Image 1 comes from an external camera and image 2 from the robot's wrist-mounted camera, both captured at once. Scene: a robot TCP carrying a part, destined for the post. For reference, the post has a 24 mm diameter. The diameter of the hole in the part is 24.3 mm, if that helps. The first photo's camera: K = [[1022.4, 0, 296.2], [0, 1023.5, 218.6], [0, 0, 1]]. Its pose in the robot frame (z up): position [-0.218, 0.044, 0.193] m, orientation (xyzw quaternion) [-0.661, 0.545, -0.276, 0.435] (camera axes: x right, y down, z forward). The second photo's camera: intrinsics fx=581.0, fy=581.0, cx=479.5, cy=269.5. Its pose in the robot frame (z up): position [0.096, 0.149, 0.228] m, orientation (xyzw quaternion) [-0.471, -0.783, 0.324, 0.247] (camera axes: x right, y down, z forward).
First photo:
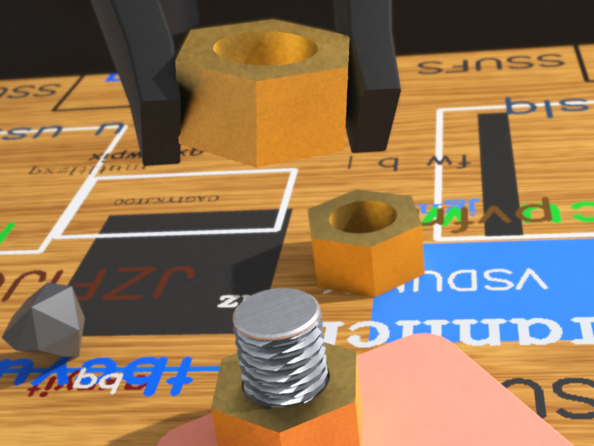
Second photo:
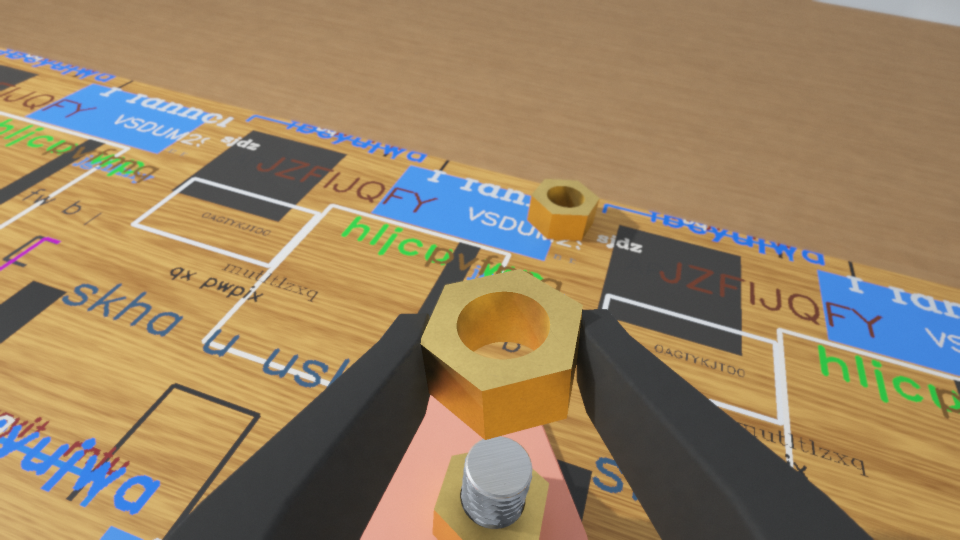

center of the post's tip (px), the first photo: [275, 310]
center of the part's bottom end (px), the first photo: [265, 129]
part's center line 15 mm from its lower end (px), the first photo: [265, 69]
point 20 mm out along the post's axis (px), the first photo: [266, 244]
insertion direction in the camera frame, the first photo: [0.11, 0.88, 0.47]
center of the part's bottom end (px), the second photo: [504, 373]
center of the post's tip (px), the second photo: [499, 464]
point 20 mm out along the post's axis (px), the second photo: [505, 432]
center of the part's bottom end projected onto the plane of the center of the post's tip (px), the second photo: [488, 466]
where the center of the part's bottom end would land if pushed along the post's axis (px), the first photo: [289, 305]
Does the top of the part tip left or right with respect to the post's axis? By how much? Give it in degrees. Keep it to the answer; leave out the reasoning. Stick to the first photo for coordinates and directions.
7° right
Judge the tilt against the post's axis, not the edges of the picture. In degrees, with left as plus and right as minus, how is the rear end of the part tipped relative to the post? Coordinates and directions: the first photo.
-7°
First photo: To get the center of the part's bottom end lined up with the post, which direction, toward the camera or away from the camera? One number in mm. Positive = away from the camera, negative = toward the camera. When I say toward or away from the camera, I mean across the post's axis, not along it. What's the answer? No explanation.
-1.3
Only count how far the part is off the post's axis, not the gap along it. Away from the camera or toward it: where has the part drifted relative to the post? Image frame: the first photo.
Away from it
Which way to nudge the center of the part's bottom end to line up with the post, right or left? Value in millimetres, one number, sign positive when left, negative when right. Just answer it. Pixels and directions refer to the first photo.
+3.7
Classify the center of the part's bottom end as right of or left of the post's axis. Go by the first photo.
right
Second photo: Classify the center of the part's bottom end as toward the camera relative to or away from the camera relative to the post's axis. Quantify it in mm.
1.6 mm toward
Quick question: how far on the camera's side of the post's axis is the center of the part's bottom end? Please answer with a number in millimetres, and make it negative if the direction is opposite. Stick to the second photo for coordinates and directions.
+1.6
